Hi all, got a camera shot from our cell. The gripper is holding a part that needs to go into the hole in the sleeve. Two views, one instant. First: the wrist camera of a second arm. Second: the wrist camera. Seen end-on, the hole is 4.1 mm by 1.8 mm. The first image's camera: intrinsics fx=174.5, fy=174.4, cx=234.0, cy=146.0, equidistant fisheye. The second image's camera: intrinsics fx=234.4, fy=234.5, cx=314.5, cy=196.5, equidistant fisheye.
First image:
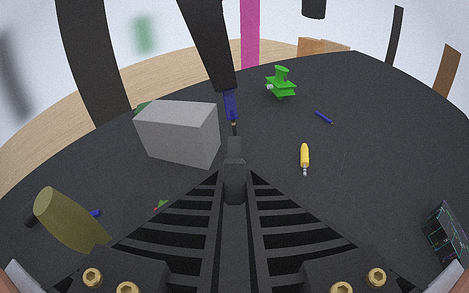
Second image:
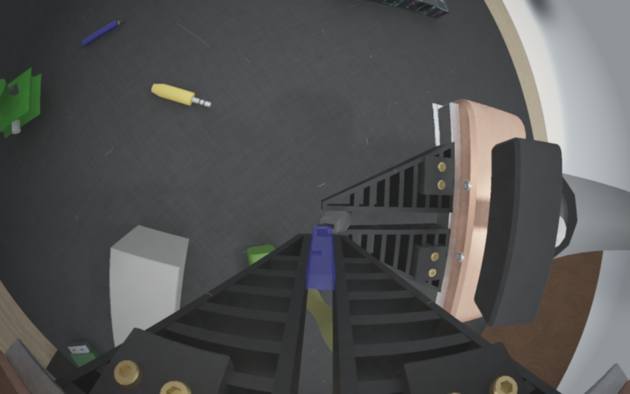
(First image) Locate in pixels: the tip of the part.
[235, 135]

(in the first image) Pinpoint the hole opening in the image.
[234, 136]

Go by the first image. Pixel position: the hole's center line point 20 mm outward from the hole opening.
[234, 82]

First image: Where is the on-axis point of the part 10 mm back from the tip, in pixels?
[231, 108]

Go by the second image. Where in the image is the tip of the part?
[322, 225]

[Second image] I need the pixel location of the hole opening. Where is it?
[328, 226]

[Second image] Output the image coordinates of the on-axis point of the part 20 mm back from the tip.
[321, 248]

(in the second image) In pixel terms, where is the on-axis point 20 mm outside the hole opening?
[310, 238]

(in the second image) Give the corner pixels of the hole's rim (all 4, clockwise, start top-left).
[323, 223], [334, 224], [333, 229], [322, 228]

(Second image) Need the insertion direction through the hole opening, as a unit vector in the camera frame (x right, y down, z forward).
[0.31, -0.06, 0.95]

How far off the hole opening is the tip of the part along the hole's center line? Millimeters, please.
0.5 mm

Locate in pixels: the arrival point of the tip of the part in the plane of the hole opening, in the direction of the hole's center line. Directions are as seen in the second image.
[323, 224]

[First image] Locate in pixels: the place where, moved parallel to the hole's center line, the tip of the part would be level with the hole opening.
[235, 136]

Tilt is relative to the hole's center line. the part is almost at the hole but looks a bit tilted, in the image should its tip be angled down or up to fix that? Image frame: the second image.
its tip should be angled down.

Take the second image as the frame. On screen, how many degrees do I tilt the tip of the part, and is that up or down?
9°, down

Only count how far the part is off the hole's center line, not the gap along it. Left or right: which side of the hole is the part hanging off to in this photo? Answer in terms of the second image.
left

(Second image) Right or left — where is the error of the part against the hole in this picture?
Left

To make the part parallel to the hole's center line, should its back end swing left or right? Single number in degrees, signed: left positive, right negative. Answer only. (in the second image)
+15
